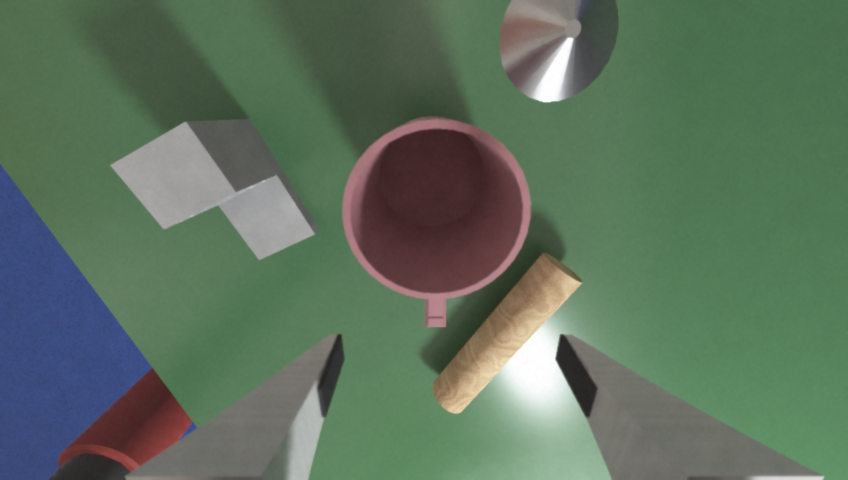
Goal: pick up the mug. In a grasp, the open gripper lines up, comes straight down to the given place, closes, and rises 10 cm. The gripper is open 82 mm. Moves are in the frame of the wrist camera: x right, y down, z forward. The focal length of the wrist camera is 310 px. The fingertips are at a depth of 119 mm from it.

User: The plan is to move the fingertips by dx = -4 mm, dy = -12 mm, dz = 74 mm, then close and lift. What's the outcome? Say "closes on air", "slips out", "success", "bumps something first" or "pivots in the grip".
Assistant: success
